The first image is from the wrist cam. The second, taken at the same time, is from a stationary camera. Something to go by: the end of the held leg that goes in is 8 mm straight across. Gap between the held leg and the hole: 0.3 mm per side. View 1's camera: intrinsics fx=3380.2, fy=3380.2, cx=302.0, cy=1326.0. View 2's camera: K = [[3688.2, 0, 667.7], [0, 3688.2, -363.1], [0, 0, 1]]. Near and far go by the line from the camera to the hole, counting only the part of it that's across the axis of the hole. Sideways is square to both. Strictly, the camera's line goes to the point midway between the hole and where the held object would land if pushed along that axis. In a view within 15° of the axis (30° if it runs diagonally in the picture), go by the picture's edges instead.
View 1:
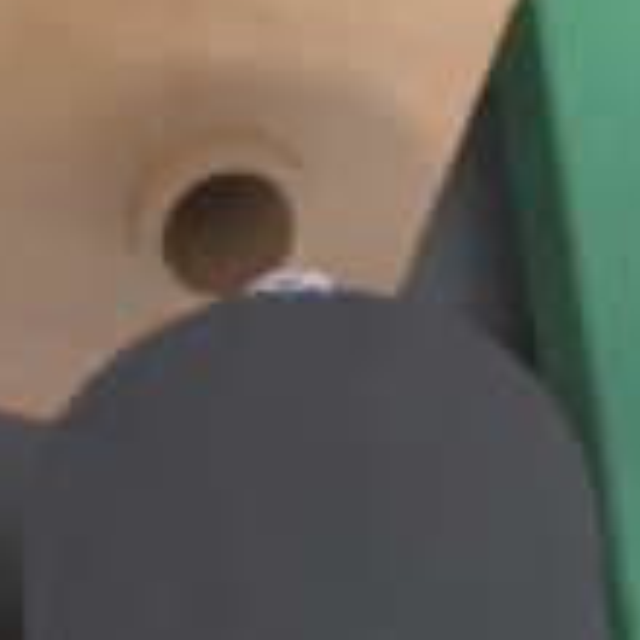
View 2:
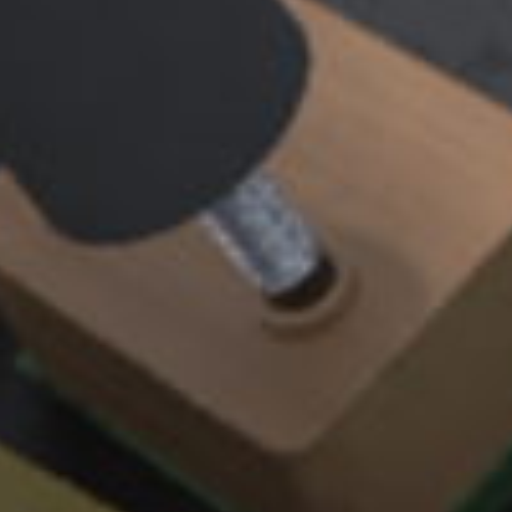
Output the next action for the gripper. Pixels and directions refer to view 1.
Tilt the held leg's back end 11° right and 5° away from the camera, pivoting on its tip. Move the held leg 1.2 mm left and 3.2 mm toward the camera. Then guide it straight in.
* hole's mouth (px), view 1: [228, 235]
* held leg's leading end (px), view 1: [294, 326]
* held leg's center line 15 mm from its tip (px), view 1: [303, 464]
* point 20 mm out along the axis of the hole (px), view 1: [310, 409]
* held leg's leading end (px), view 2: [287, 263]
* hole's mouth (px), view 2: [299, 280]
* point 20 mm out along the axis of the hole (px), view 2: [236, 164]
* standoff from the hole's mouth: 7.0 mm
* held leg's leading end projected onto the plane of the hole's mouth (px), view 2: [308, 302]
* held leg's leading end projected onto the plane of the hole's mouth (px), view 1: [266, 267]
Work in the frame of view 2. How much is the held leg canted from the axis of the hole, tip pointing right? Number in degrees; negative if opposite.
8
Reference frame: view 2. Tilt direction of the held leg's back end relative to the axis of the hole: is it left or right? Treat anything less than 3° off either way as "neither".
left
